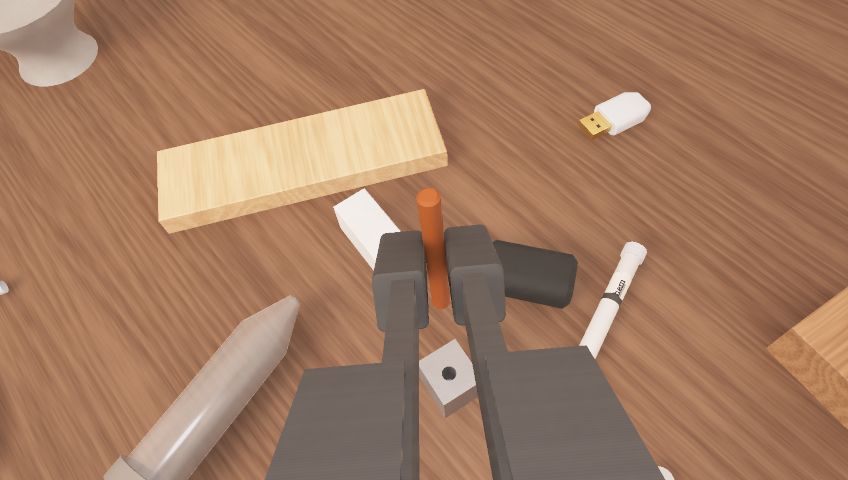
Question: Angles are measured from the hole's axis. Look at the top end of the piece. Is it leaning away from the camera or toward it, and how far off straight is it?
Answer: Away from the camera, 2 degrees

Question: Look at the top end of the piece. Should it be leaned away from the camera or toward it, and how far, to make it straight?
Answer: Toward the camera, 2 degrees

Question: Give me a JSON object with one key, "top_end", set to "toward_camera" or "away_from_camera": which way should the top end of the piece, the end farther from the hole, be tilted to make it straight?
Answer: {"top_end": "toward_camera"}

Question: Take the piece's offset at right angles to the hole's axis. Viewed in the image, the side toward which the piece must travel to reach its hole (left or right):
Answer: Right

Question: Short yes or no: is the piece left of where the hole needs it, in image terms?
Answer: Yes

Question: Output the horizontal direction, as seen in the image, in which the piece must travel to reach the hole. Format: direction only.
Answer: right
